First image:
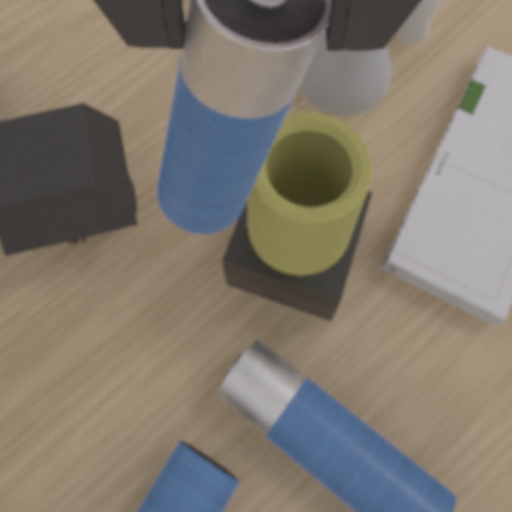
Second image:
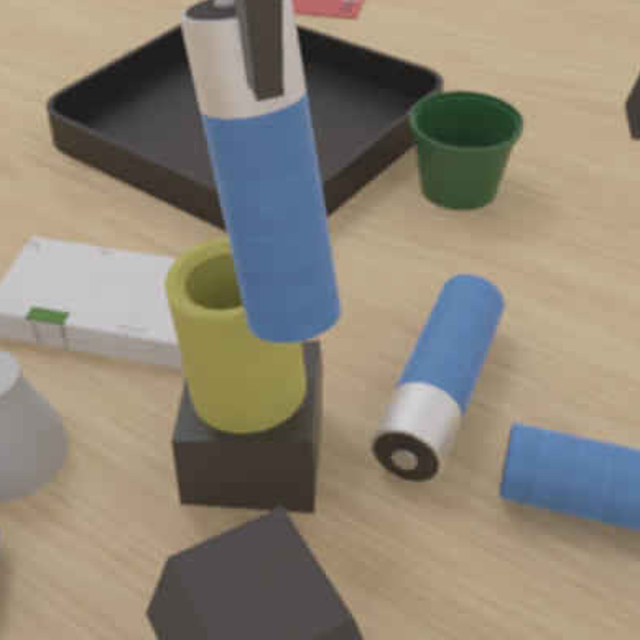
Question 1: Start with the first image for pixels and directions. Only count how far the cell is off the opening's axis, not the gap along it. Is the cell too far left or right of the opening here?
left
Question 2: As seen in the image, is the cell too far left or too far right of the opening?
Too far left
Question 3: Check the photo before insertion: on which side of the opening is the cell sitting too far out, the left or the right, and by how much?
The left, 26 mm
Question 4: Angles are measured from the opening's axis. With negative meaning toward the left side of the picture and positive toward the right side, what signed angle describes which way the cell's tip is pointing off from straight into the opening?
-11°
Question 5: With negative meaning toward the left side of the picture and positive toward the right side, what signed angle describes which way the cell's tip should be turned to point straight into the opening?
+11°
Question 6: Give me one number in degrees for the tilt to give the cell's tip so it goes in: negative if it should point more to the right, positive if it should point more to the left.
-11°
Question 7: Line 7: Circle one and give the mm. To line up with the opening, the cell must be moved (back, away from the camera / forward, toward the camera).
Back, away from the camera, 11 mm
